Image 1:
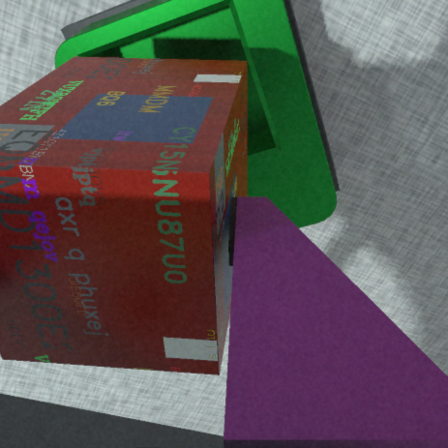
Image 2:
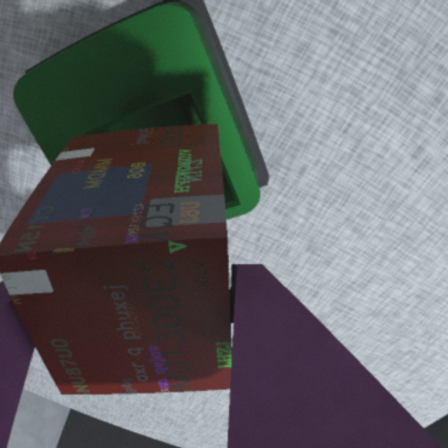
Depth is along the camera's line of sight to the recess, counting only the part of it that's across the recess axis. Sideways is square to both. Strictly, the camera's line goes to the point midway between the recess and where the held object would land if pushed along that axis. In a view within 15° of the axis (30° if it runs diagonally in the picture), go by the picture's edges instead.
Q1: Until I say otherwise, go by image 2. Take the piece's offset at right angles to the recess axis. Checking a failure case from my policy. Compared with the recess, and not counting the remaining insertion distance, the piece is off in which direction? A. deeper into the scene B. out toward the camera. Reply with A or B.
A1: B
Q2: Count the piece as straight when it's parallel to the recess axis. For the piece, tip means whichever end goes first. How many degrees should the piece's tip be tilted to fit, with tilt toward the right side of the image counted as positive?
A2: 3°
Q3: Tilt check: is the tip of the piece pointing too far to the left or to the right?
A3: left
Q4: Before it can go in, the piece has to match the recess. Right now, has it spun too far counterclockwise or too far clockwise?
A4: clockwise
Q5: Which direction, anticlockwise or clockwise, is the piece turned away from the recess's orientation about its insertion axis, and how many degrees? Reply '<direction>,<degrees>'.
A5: clockwise,19
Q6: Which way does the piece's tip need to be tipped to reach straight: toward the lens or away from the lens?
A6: Toward the lens, by 2°.
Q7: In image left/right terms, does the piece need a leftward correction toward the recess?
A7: Yes
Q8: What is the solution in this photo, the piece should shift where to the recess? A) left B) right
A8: A
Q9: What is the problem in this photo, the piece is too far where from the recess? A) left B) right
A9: B
